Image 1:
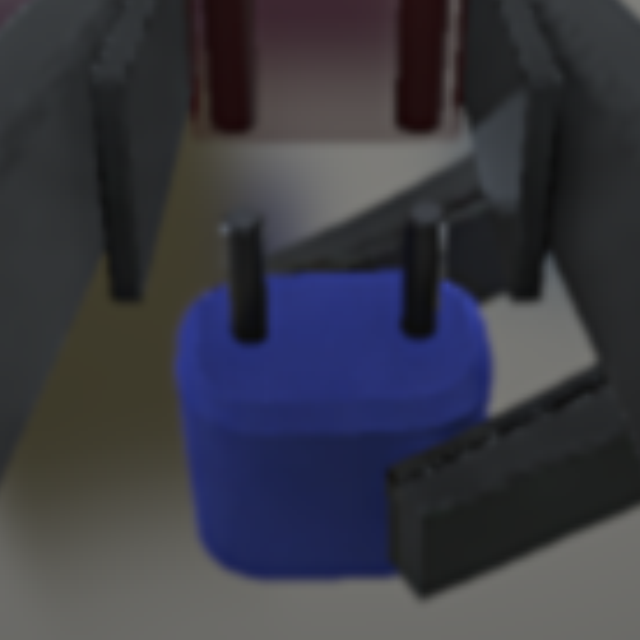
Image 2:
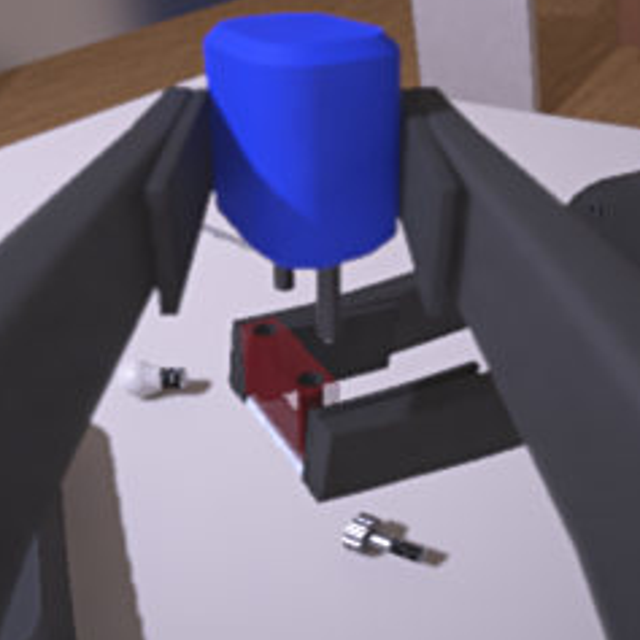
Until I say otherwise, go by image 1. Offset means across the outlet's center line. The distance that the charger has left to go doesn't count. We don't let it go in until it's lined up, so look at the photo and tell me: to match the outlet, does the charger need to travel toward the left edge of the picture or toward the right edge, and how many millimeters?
Toward the left edge, 1 mm
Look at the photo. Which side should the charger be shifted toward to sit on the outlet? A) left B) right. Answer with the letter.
A
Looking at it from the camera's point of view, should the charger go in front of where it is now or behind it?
behind
